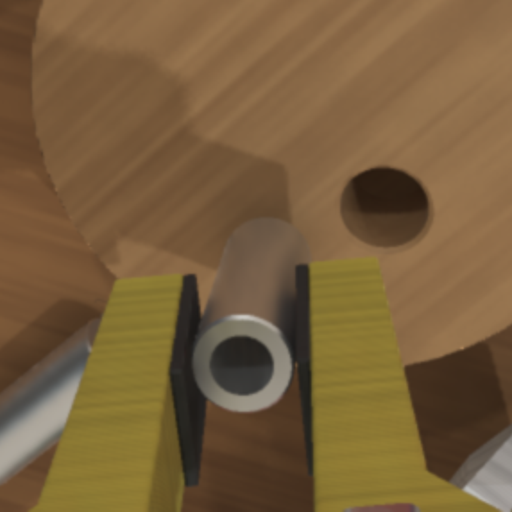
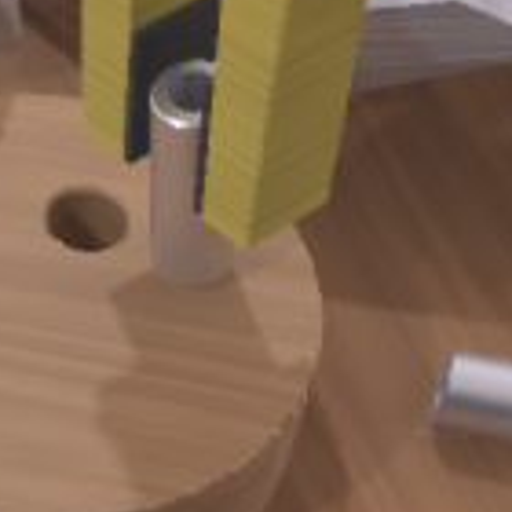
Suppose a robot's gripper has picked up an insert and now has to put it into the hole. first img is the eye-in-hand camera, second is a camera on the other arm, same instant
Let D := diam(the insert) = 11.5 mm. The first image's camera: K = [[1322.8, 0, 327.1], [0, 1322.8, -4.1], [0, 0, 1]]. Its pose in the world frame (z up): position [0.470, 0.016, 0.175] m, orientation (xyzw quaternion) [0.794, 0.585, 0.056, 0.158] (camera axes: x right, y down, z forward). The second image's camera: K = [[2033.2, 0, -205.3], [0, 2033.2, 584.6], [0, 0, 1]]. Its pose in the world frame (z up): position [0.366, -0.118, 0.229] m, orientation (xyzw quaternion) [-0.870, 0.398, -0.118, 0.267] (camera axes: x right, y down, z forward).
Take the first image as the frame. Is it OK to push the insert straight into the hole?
Not yet. Swing the insert's back end 8.0 degrees to the far side, pivoting on its tip. Move the insert 1.36 cm right and 0.88 cm to the near side. Then push it straight in.
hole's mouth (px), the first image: (383, 210)
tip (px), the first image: (267, 259)
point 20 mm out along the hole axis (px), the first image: (374, 291)
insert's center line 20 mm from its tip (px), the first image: (251, 325)
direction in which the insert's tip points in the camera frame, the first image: [0.05, -0.19, 0.98]
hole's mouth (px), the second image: (87, 218)
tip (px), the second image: (192, 253)
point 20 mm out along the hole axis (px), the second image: (104, 110)
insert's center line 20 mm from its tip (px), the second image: (194, 149)
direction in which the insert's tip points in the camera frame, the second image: [0.15, 0.53, 0.84]
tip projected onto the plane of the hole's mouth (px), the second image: (188, 268)
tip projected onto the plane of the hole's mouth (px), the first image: (270, 247)

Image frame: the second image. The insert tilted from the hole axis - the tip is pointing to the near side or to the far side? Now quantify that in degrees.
3.4 degrees to the far side

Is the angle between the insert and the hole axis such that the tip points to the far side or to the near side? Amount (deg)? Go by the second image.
3.4 degrees to the far side
